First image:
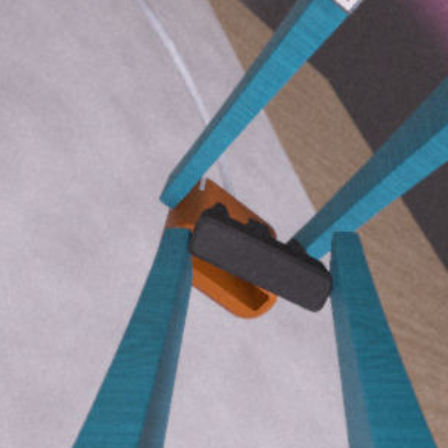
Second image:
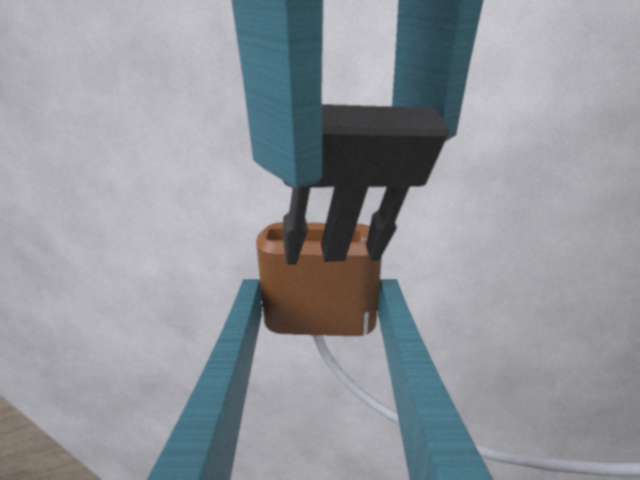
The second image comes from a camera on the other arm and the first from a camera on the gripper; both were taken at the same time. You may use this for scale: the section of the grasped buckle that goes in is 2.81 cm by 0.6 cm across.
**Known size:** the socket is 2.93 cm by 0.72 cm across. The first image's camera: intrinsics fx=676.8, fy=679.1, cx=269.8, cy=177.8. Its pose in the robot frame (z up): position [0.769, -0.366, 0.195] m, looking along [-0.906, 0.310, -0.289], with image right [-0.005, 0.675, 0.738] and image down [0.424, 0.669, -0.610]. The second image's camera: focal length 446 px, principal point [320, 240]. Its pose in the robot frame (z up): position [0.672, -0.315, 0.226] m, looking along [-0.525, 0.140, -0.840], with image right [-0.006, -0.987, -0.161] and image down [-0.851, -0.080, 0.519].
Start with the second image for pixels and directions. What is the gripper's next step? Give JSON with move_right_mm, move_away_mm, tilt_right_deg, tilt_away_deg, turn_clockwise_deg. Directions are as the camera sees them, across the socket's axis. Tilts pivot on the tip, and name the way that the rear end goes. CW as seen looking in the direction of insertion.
{"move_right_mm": -5.3, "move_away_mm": 20.7, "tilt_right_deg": -9, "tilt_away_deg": 18, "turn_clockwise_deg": 14}
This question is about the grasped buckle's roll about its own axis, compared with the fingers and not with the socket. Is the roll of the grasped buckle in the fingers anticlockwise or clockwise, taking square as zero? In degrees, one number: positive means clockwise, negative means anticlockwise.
25.2
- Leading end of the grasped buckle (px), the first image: [254, 231]
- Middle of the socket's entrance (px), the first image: [225, 277]
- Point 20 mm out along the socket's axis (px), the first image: [221, 319]
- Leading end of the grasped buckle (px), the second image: [332, 253]
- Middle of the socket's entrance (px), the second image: [313, 235]
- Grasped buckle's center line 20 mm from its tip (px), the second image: [347, 200]
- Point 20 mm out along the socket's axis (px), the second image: [312, 175]
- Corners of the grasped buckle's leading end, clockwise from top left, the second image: [283, 246], [374, 243], [380, 260], [286, 265]
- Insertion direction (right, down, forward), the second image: [0.01, 0.85, 0.53]
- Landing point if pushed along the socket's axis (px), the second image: [332, 274]
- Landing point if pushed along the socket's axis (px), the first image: [254, 219]
